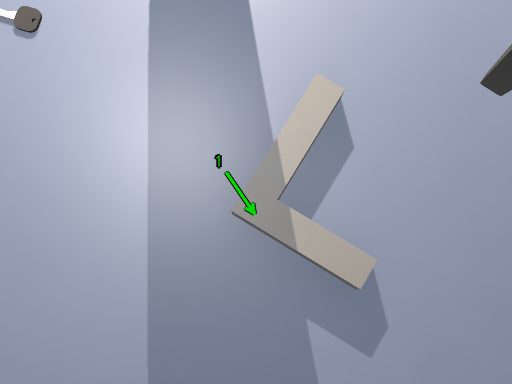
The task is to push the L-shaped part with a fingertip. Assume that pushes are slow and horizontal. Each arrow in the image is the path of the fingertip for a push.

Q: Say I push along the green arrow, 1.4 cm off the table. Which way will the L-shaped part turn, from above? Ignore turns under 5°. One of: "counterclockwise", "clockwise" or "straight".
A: counterclockwise
